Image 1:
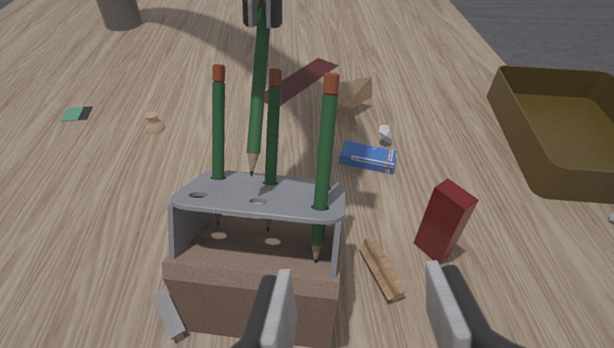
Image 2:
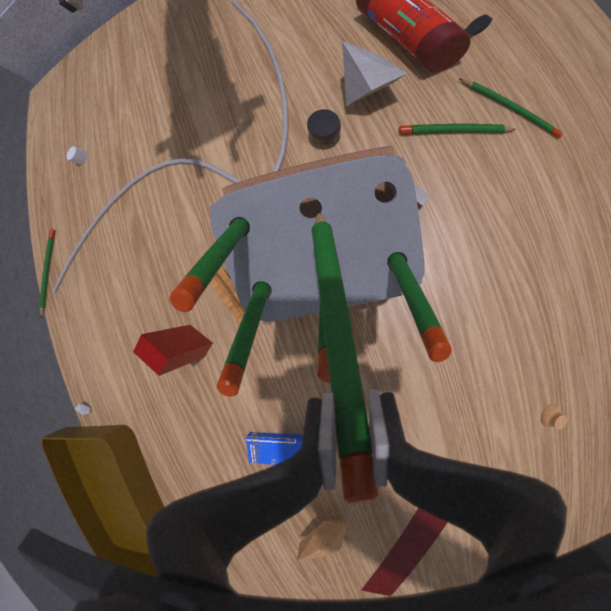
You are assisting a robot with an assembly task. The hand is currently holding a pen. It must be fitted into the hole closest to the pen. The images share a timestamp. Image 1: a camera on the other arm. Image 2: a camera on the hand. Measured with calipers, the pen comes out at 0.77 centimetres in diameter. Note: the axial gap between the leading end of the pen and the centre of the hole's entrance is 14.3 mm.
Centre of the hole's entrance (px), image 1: (258, 201)
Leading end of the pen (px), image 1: (251, 176)
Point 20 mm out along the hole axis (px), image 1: (259, 166)
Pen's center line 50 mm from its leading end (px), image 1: (258, 87)
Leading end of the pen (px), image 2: (318, 211)
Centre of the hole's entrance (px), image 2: (310, 208)
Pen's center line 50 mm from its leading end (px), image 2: (333, 301)
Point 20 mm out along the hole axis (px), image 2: (308, 219)
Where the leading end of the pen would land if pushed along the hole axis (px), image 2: (319, 204)
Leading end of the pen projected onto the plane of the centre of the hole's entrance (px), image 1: (250, 200)

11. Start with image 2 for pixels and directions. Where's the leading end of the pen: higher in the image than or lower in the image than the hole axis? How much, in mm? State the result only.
Higher, 2.0 mm

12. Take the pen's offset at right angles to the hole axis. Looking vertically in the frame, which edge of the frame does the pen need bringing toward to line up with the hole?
The bottom edge

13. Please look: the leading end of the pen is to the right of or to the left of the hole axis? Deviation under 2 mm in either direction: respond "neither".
Right

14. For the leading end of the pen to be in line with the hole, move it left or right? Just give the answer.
Left

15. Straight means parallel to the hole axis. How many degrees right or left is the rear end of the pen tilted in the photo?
6° right.

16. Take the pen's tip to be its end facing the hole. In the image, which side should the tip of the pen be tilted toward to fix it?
Right

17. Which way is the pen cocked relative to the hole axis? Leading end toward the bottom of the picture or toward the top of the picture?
Up

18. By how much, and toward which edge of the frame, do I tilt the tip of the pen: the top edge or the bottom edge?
18° toward the bottom edge
